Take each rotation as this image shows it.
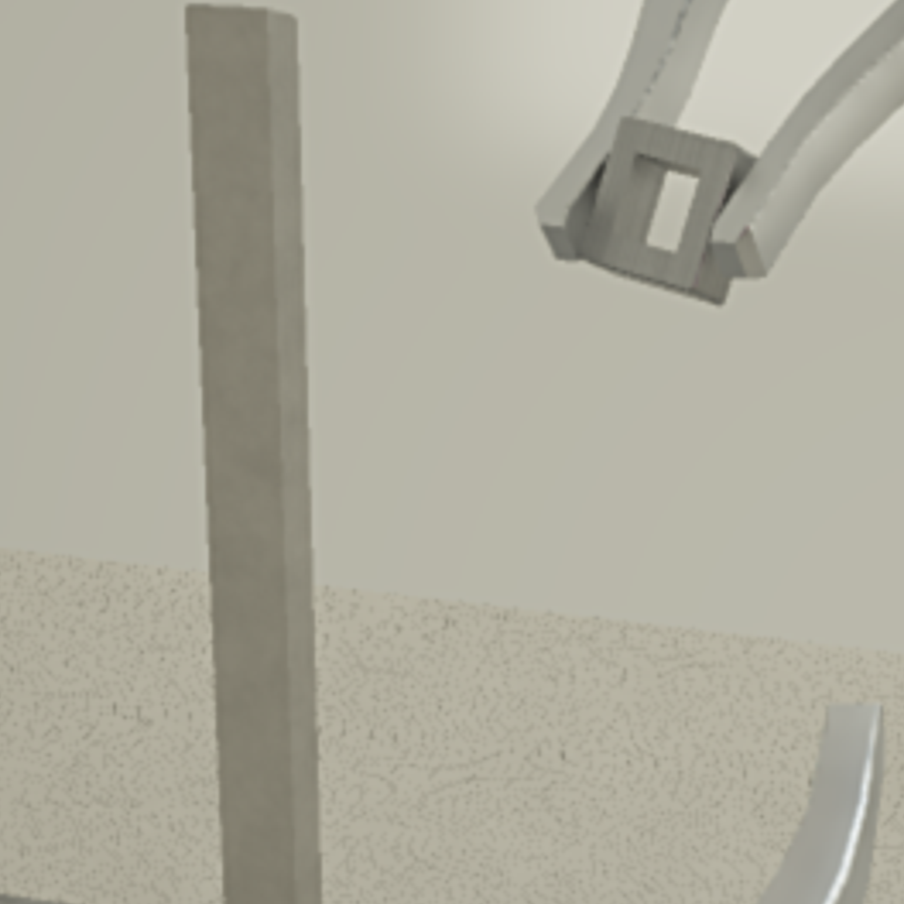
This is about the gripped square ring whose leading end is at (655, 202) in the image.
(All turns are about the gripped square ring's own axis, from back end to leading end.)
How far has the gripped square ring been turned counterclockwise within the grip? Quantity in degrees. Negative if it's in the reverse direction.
-9
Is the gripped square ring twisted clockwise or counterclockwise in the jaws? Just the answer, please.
clockwise
